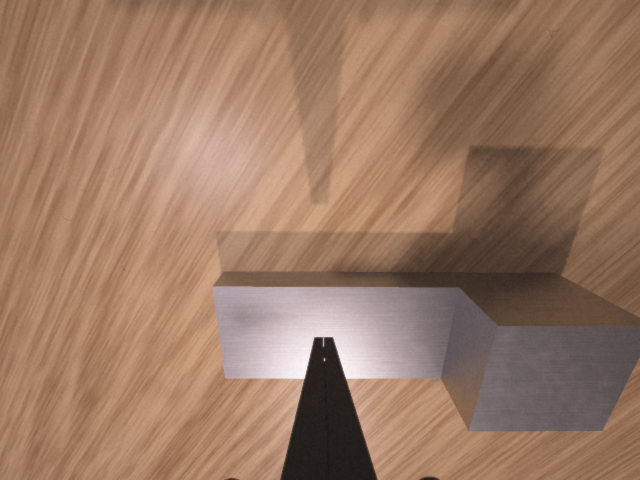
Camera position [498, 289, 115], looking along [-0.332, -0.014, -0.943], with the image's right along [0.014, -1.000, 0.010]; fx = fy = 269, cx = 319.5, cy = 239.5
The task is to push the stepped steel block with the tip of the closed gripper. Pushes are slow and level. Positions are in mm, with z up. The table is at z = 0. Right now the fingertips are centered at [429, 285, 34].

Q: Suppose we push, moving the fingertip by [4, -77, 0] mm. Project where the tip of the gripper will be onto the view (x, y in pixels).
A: [529, 333]

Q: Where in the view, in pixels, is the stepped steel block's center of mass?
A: [436, 336]

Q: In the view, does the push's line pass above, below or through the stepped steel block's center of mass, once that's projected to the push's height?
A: Above it

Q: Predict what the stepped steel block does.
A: It slides, and turns clockwise by about 10° (seen from above).
